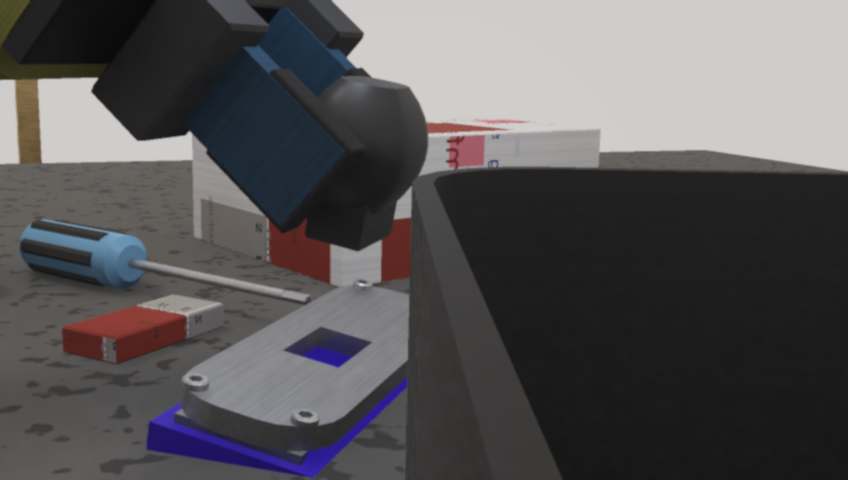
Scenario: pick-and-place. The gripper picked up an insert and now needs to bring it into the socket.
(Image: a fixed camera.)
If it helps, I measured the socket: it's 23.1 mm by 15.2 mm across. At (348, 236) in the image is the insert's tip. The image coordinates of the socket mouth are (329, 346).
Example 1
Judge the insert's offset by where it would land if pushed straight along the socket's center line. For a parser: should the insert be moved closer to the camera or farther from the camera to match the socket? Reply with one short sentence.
It should be moved farther from the camera.
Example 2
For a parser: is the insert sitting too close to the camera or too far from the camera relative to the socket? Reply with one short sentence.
It is too close to the camera.
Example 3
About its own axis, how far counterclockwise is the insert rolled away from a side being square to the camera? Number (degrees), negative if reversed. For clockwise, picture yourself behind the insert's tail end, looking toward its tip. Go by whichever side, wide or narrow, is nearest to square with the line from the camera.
-20
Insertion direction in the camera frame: [-0.19, 0.95, 0.24]
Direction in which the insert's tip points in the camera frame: [-0.18, 0.95, 0.25]
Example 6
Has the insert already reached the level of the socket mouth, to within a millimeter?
No
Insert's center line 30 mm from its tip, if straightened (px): (370, 116)
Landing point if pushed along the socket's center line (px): (328, 350)
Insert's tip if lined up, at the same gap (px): (349, 233)
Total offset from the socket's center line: 3.1 mm
